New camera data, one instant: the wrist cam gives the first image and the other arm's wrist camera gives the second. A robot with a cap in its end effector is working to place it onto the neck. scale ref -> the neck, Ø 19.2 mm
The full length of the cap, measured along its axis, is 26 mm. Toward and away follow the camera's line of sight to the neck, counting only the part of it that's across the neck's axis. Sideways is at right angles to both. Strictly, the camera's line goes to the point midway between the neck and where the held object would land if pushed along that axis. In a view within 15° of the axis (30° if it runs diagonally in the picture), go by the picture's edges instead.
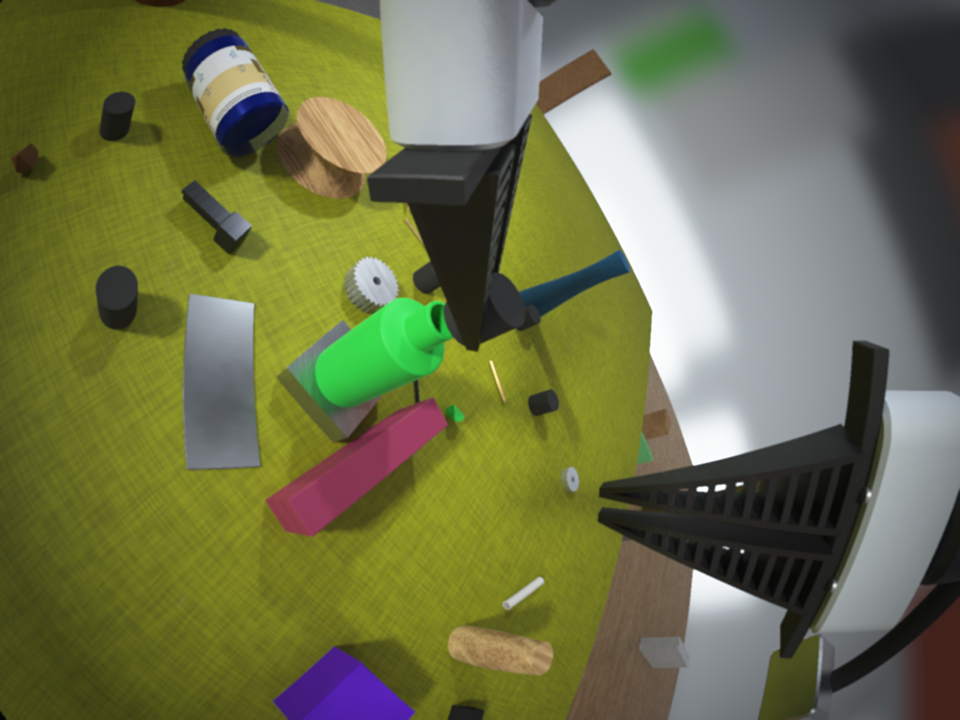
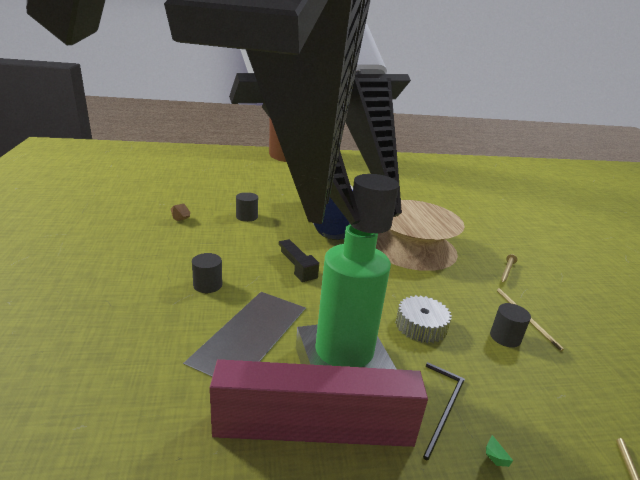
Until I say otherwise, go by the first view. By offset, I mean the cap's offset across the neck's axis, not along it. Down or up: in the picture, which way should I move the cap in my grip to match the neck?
up
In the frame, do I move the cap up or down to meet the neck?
up
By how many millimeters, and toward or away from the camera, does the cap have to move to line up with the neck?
3.1 mm toward the camera.
